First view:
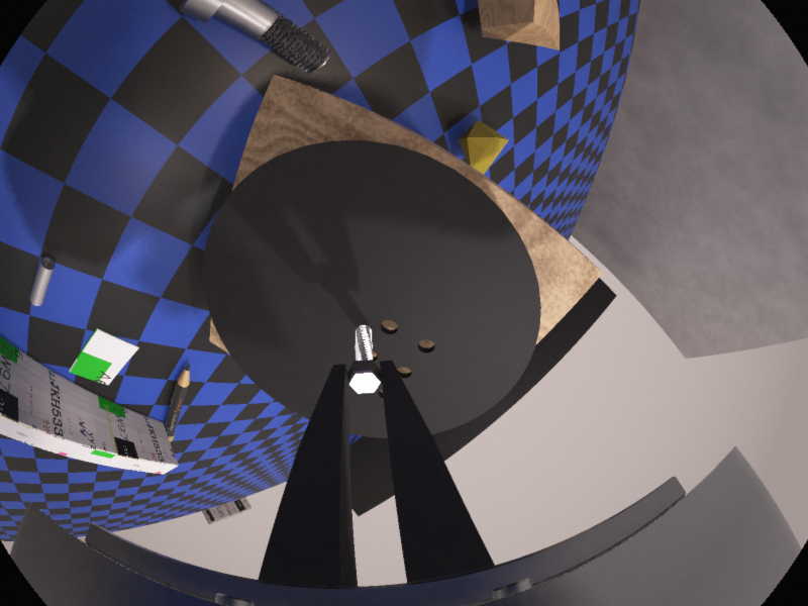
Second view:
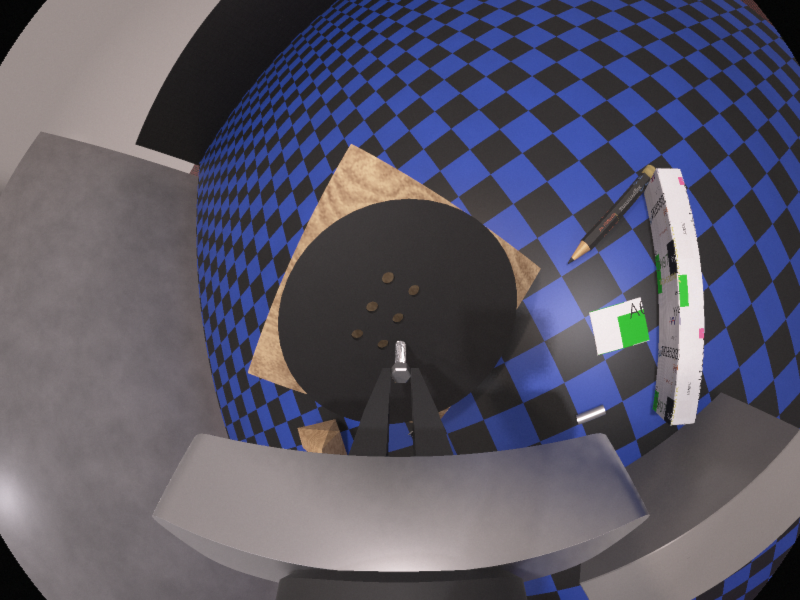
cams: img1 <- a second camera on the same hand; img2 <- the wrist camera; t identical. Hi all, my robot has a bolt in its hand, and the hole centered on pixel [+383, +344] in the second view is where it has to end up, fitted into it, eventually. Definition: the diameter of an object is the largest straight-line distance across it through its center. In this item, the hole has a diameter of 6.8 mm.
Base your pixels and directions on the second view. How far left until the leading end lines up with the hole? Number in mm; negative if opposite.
9
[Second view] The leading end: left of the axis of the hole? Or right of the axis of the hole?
Right
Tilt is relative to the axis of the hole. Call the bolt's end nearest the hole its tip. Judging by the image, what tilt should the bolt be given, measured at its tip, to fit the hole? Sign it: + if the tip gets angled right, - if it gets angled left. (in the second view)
-14°
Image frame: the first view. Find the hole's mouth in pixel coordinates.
(389, 327)
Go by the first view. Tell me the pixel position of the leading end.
(363, 331)
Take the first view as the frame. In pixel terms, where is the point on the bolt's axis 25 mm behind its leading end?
(364, 375)
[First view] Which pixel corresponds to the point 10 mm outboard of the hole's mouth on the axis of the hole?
(384, 344)
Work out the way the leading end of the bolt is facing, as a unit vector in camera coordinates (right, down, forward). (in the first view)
[-0.13, -0.47, 0.87]
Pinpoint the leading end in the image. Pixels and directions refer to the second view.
(400, 344)
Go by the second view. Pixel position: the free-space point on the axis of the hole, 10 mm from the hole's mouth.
(386, 353)
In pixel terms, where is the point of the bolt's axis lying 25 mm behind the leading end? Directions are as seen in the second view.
(400, 372)
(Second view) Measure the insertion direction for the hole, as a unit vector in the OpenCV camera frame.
[-0.24, -0.36, 0.90]
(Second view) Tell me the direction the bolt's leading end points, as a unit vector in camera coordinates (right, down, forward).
[0.00, -0.42, 0.91]
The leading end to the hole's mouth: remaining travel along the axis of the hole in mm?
3 mm
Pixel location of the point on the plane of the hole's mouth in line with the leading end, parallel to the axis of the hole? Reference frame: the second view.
(399, 342)
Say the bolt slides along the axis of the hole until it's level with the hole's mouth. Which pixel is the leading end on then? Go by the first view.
(364, 326)
